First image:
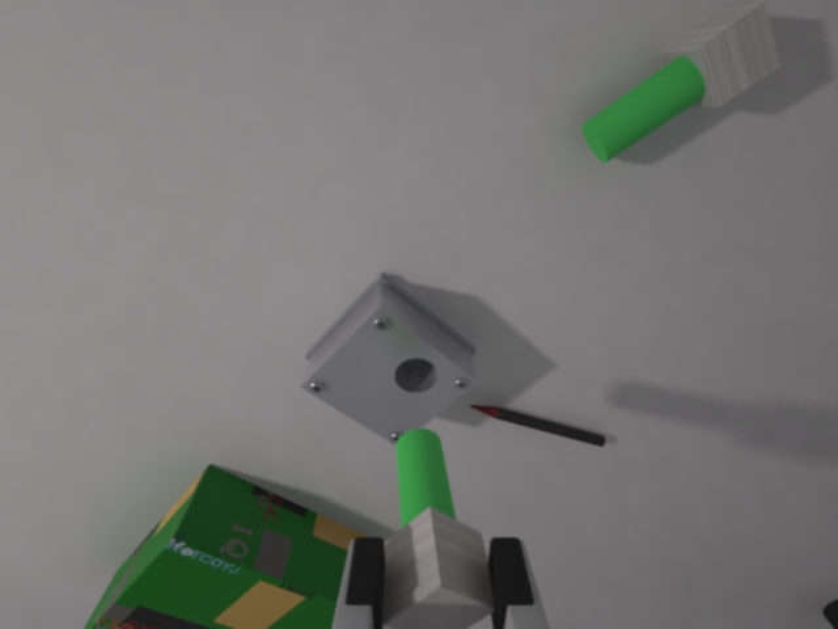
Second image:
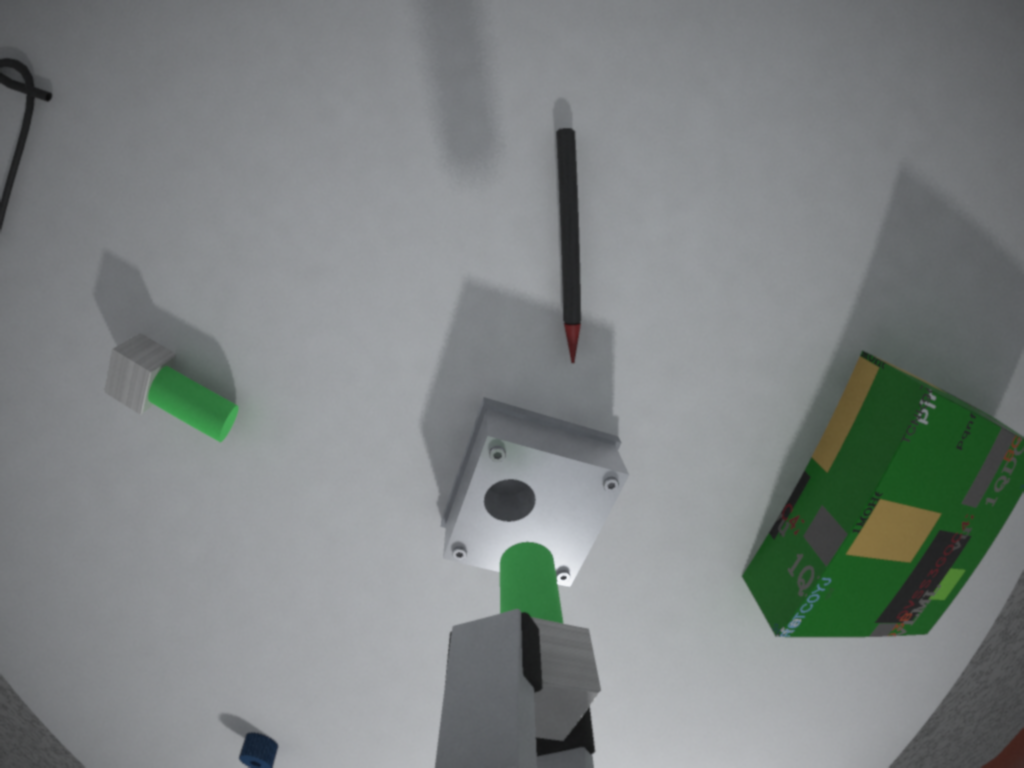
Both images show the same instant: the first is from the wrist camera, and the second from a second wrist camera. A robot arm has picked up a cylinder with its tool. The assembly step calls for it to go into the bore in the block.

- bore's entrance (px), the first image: (416, 375)
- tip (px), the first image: (418, 445)
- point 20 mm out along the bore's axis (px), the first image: (417, 406)
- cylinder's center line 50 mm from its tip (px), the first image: (437, 584)
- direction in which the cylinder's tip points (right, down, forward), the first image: [-0.10, -0.49, 0.87]
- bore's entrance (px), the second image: (509, 501)
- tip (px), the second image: (526, 563)
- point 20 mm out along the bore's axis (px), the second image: (512, 533)
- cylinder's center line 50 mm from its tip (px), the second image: (536, 687)
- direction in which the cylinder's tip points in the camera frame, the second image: [-0.01, -0.33, 0.94]
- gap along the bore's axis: 37.2 mm
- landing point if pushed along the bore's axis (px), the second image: (519, 497)
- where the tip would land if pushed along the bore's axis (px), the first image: (415, 382)

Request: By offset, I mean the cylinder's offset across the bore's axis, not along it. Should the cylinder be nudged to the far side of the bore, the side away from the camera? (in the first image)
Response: No

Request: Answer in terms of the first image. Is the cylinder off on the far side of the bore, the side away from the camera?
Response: Yes

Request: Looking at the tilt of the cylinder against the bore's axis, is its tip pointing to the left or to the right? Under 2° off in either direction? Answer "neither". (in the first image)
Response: left

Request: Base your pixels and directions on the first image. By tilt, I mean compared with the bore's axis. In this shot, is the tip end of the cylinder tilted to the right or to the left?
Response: It's tilted to the left.

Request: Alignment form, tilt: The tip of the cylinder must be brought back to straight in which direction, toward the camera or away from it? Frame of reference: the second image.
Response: The tip must be brought back 3° toward the camera.
